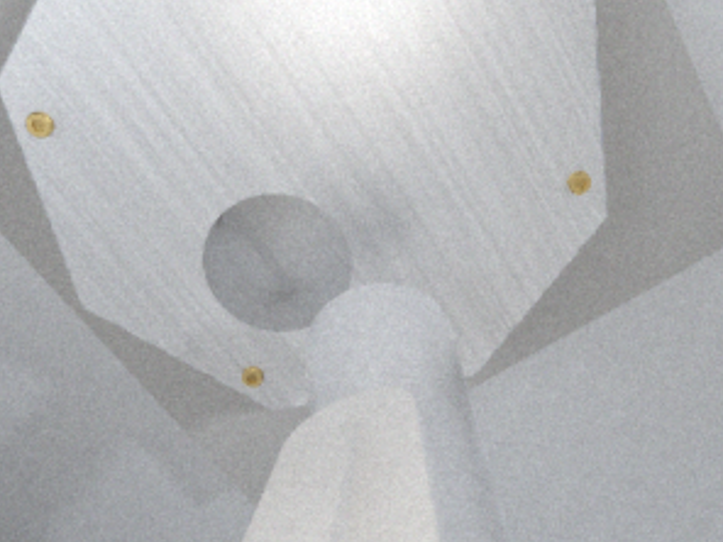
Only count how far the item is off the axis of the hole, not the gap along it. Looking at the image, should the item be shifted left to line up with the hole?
Yes

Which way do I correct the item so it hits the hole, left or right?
left

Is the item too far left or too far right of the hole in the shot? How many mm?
Right, 19.5 mm

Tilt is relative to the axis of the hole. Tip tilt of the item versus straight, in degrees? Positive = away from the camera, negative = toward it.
-8°

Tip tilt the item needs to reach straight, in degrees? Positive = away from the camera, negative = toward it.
+8°

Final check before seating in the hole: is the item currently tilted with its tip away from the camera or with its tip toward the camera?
It is tilted with its tip 8° toward the camera.

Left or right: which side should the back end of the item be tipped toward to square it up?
Left
